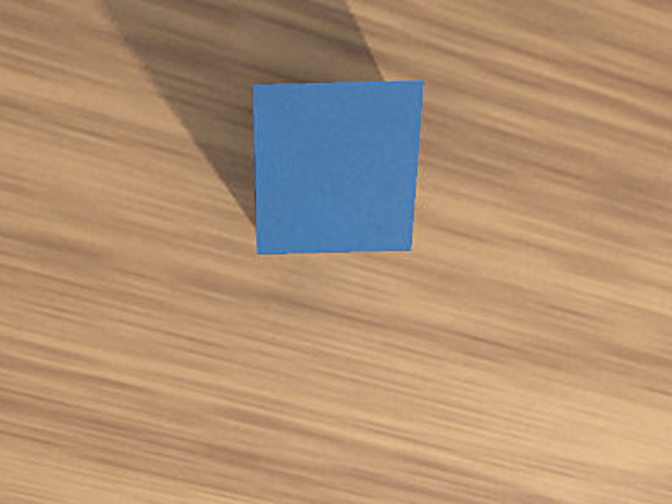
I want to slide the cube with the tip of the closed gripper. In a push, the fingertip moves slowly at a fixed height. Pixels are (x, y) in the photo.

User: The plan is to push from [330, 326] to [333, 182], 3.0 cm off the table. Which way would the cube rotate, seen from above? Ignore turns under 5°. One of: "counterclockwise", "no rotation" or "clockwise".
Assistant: no rotation

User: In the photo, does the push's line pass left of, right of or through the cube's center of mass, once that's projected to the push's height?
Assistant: Through it

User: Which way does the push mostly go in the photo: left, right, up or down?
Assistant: up
